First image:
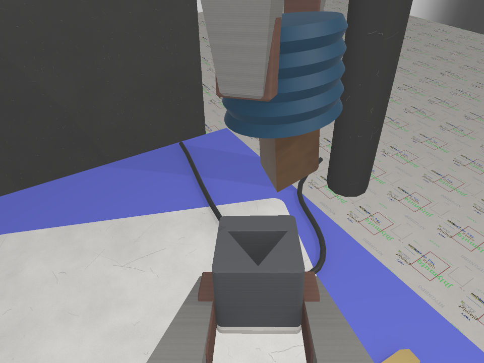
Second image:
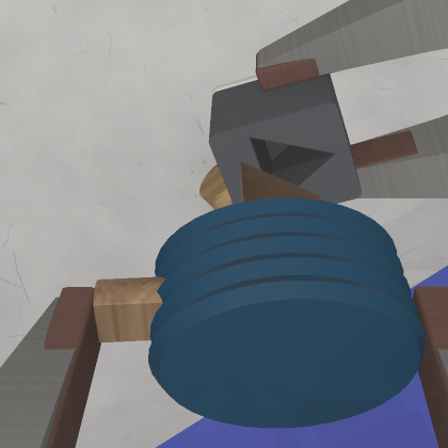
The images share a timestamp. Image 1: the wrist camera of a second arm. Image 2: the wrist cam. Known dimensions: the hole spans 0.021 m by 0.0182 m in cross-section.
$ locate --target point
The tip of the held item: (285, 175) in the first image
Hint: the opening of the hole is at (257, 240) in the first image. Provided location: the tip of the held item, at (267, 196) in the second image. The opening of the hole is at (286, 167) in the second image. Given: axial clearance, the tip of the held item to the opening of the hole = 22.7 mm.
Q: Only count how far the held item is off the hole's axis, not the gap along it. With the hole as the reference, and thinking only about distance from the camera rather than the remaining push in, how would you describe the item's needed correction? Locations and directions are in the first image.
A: Closer to the camera

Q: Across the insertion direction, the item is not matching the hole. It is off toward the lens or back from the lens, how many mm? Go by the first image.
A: Back from the lens, 3.4 mm.

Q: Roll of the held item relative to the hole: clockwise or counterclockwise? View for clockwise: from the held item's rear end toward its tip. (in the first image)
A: Clockwise

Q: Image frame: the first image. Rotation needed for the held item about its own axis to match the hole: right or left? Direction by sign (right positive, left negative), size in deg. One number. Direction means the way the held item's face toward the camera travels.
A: 17

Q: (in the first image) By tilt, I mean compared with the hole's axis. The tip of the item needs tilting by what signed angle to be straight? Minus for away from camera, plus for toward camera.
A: +2°

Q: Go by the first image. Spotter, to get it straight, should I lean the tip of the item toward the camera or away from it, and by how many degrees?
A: Toward the camera, 2°

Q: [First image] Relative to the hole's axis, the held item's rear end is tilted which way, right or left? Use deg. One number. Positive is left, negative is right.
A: 2

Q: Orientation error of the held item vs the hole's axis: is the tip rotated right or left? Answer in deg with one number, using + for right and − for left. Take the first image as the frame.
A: 2
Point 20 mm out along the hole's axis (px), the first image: (256, 188)
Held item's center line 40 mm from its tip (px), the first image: (282, 37)
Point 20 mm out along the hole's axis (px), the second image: (291, 217)
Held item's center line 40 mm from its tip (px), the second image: (287, 346)
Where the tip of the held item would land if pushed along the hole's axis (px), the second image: (264, 140)
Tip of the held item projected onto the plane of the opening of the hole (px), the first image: (283, 235)
